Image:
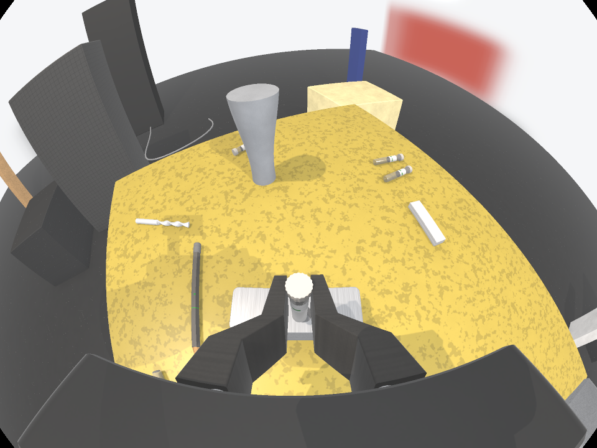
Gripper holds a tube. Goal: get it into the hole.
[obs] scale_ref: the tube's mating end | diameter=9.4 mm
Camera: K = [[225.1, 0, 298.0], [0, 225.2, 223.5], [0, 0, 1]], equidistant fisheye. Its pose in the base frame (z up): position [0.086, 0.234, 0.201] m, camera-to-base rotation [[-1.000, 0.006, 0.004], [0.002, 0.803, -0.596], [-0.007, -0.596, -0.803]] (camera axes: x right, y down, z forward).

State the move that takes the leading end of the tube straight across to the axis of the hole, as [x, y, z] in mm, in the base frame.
[-2.6, -5.1, 0.0]
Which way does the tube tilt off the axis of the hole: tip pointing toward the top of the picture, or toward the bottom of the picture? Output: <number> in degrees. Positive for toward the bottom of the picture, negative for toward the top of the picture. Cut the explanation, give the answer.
0
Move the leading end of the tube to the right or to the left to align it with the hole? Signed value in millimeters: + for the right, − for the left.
2.6
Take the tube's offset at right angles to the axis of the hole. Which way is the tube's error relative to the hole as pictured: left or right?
Left
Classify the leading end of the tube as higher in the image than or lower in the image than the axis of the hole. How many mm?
5.1 mm lower
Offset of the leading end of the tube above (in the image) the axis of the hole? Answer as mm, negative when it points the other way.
-5.1
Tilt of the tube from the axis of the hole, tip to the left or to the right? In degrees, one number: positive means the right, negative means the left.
0
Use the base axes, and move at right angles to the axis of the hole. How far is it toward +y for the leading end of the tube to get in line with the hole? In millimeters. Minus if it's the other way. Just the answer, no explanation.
-5.1
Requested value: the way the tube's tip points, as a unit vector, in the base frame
[0.00, 0.00, -1.00]
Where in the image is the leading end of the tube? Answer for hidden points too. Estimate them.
(299, 315)
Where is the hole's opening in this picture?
(303, 313)
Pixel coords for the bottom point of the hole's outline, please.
(303, 322)
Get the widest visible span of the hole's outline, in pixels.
17
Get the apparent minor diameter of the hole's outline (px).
16
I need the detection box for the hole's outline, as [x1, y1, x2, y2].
[294, 305, 311, 322]
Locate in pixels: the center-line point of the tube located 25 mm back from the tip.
(299, 305)
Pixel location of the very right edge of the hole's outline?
(311, 313)
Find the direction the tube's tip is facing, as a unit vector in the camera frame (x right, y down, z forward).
[0.01, 0.59, 0.80]
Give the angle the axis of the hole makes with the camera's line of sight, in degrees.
14
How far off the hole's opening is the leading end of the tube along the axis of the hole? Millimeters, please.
Can't tell exactly when looking along the axis: about 9 to 26 mm. A look from the side would settle it.
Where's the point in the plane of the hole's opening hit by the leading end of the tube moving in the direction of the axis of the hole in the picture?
(299, 320)
